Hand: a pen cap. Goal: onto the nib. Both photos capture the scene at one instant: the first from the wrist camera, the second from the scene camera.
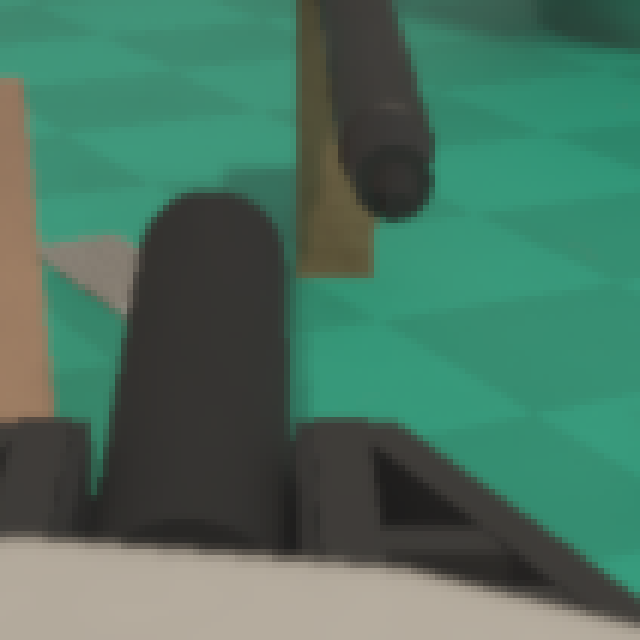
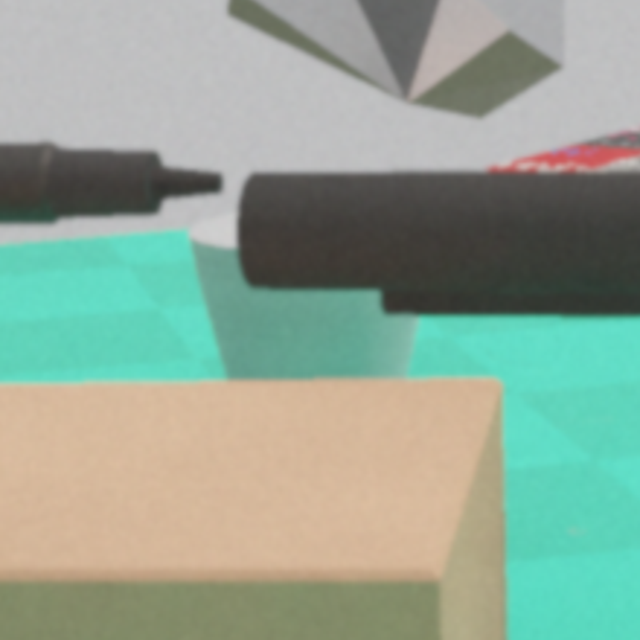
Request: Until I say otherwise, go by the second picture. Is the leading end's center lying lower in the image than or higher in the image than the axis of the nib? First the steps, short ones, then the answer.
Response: Leading end at (251, 230), nib at (220, 182)
Gap along the axis ≈ 6.5 mm
Pushed straight on, it lands at (179, 230)
Its miss has a component of 47.8 px toward the bottom of the picture
Scale that way ≈ 11.48 px/mm
Offset = 47.8 / 11.48 = 4.2 mm
Final answer: lower
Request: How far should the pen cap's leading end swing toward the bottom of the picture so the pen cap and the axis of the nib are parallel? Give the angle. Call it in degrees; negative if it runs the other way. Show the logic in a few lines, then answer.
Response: Leading end at (251, 230)
30 mm back along its center line: (599, 231)
If it were straight, that would be at (599, 231)
The difference has a component of 0.0 px toward the bottom of the picture
At about 12.22 px/mm, that's 0.0 / 12.22 = 0.0 mm
Its rear end leans asin(0.0 / 30) = 0° that way
Final answer: 0
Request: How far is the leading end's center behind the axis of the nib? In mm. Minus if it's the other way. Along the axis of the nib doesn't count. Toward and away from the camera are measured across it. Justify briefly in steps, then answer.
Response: The second picture: leading end at (251, 230), nib at (220, 182)
The first picture: leading end at (211, 259), nib at (398, 206)
Let g be the gap along the axis, d the offset away from the second picture's camera, and s the offset downward in the second picture
s ≈ 4.2 mm
In the second picture it looks 2.6 mm out along the axis: 0.96 g + 0.29 d = 2.6
In the first picture it looks -13.1 mm across the axis (right is positive): 0.92 d - 0.4 s = -13.1
Solving: g = 6.5 mm, d = -12.4 mm
Final answer: -12.4
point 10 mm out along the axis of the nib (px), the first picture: (407, 248)
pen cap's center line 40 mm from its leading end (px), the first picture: (195, 492)
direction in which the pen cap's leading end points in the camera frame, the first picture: [0.00, -0.40, 0.91]
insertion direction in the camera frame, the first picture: [0.00, -0.40, 0.91]
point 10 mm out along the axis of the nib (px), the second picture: (328, 182)
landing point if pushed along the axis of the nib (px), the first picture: (213, 232)
